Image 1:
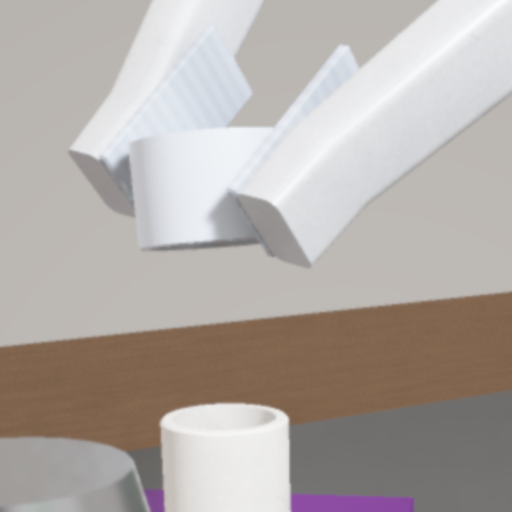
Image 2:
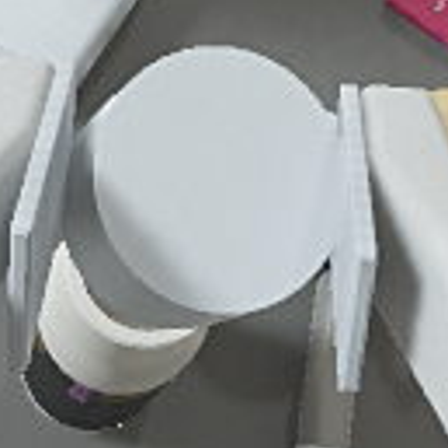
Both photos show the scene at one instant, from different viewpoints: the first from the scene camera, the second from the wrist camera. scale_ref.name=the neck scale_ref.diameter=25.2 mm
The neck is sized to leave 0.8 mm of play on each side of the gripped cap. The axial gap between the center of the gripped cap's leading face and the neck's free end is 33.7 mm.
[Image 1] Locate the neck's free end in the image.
[224, 417]
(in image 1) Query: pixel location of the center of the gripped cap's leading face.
[221, 244]
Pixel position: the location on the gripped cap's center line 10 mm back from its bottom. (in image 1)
[216, 190]
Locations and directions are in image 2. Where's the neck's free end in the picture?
[150, 259]
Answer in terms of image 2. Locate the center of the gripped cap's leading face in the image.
[177, 204]
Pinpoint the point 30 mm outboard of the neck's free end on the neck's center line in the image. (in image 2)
[179, 211]
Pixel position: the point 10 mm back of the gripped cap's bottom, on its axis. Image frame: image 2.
[200, 190]
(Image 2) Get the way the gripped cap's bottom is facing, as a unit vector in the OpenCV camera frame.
[-0.36, 0.33, 0.87]
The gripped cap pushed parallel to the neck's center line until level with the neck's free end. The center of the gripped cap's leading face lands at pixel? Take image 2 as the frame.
[145, 259]
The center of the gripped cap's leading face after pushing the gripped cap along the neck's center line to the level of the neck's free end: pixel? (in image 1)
[226, 418]
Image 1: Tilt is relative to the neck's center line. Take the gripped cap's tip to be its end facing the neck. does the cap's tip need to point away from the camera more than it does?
yes
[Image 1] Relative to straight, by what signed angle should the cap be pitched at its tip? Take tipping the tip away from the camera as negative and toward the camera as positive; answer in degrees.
-8°
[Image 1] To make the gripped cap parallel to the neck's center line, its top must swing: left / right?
right
